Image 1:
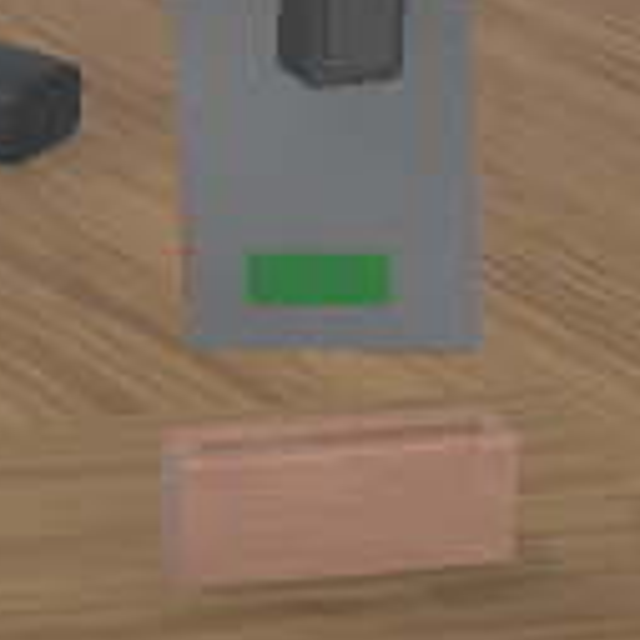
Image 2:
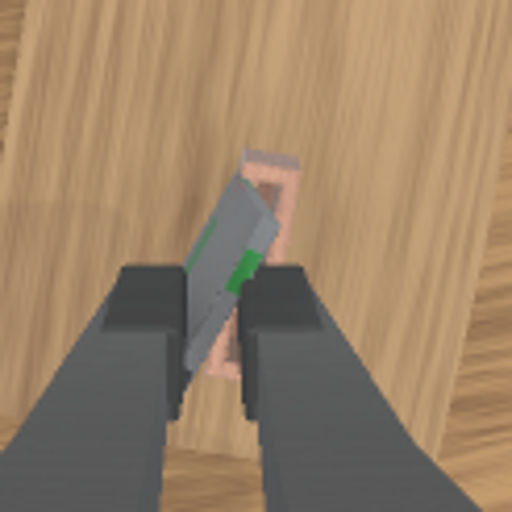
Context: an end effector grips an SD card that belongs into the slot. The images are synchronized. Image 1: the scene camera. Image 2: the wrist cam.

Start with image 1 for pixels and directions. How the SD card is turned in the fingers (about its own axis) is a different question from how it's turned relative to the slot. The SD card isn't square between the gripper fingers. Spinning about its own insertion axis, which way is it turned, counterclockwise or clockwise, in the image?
clockwise

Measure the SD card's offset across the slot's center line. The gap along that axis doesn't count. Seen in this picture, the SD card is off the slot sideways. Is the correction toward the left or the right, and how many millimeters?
Toward the right, 1.2 mm

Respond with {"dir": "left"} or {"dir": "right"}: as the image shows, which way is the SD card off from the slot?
{"dir": "left"}

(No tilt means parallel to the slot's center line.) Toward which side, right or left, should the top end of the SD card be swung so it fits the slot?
right

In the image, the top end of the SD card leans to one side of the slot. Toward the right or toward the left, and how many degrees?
Toward the left, 4°

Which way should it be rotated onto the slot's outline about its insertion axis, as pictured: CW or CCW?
CCW

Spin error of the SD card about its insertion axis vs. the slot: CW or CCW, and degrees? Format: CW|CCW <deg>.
CW 20

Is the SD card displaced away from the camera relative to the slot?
No

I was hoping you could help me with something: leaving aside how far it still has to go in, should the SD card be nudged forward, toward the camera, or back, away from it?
back

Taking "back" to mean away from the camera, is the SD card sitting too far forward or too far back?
too far forward

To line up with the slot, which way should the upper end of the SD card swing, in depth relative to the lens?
Toward the lens

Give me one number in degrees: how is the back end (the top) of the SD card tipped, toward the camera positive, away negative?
-3°

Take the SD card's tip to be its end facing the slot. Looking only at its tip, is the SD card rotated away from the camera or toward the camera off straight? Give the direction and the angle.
Toward the camera, 3°
